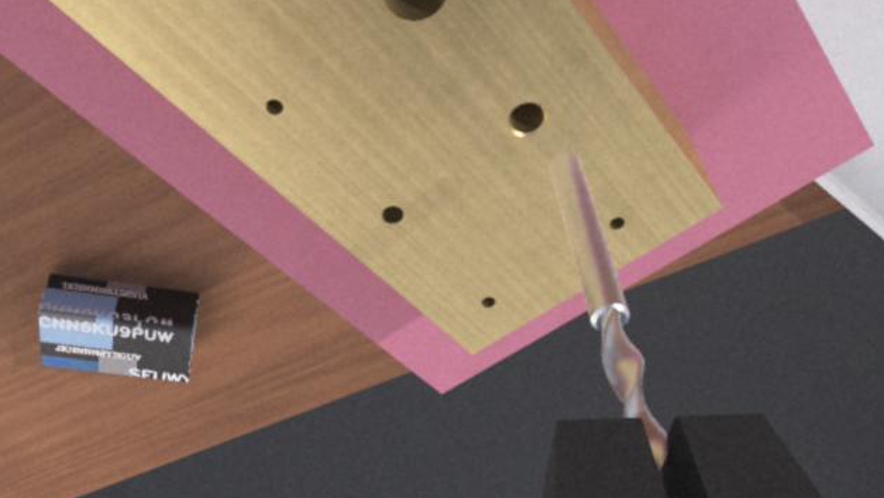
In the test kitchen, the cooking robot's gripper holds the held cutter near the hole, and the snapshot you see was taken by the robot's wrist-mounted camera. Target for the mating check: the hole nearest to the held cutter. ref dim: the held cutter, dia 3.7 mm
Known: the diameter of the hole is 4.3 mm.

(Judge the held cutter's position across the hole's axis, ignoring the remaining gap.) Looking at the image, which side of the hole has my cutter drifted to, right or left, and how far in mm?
Right, 2.8 mm
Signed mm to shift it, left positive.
2.8 mm
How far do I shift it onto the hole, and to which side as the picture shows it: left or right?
2.8 mm to the left
